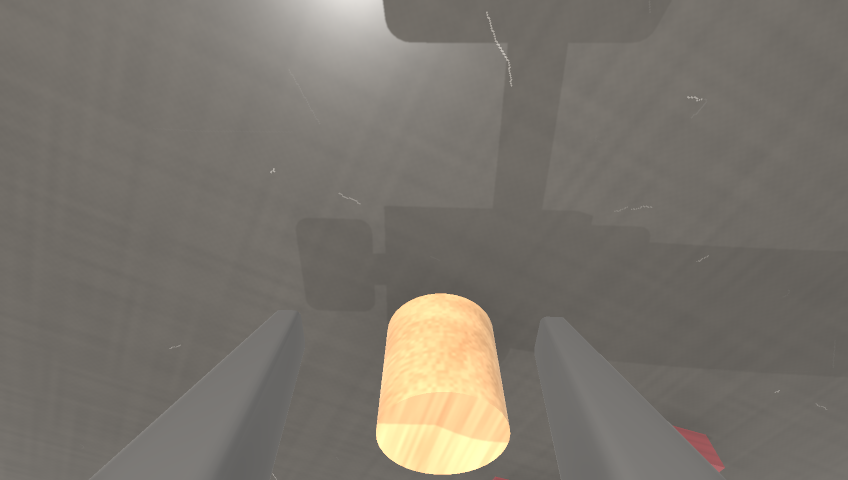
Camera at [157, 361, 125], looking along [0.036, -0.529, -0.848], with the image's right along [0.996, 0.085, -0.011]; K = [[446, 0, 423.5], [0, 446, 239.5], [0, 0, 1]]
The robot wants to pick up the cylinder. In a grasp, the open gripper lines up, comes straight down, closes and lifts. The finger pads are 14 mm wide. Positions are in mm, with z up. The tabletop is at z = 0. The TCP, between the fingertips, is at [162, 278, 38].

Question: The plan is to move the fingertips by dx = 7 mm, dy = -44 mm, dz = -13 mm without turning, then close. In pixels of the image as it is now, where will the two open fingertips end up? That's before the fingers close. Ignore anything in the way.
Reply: [341, 400] and [522, 404]

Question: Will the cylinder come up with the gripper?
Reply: Yes.

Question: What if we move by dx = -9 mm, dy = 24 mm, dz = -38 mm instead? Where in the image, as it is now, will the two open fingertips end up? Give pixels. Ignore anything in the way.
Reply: [299, 184] and [500, 189]

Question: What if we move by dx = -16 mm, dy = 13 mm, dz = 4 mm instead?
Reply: [229, 294] and [488, 300]

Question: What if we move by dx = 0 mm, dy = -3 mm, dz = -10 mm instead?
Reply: [311, 313] and [527, 318]
